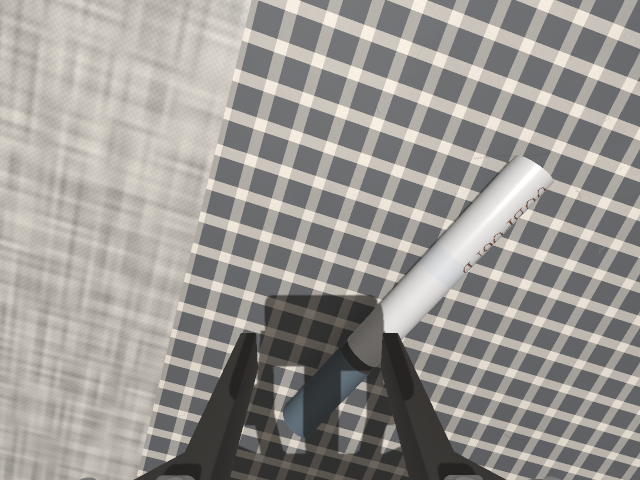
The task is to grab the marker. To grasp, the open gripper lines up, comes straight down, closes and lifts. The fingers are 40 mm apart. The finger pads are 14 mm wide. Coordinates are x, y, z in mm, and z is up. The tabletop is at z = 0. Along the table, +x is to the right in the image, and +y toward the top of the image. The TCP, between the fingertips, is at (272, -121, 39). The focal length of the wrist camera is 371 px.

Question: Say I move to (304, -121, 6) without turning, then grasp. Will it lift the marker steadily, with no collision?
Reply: Yes
